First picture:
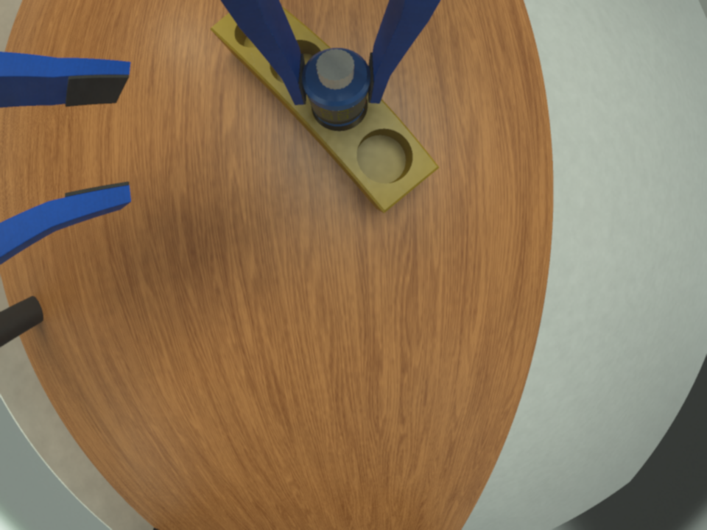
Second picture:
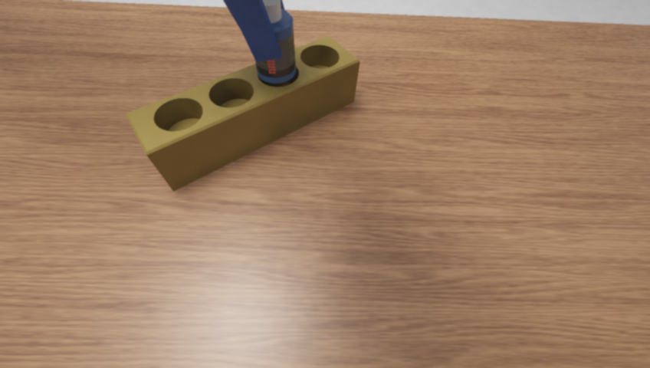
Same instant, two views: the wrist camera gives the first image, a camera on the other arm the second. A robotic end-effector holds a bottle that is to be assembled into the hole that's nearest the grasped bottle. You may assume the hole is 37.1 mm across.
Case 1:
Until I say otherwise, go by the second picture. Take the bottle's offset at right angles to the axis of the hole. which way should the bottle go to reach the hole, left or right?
right

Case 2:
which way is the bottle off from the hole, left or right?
left
